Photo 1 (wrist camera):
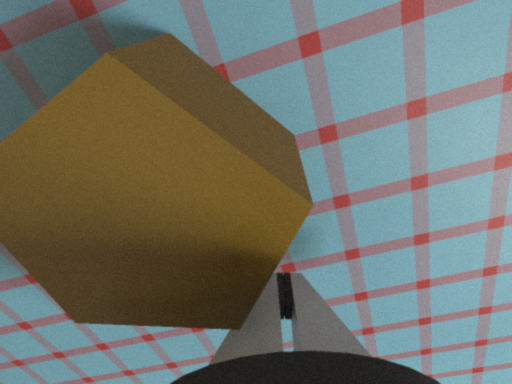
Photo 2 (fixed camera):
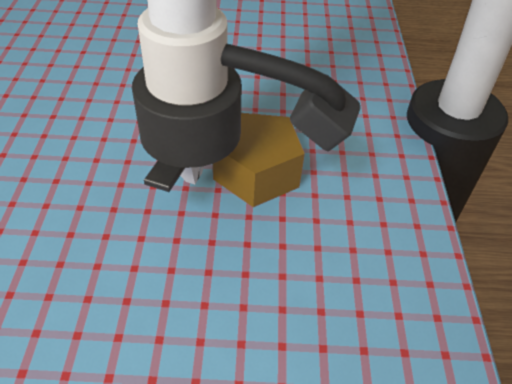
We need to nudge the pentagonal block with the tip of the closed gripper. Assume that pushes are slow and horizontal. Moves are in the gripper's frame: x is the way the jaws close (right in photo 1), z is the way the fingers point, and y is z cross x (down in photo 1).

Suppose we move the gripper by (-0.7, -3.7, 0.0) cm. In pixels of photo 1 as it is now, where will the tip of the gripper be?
(266, 196)

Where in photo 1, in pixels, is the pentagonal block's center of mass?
(165, 193)

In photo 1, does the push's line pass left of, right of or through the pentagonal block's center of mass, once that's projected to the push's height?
Right of it

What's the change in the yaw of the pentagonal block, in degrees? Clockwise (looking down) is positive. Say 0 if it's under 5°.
-21
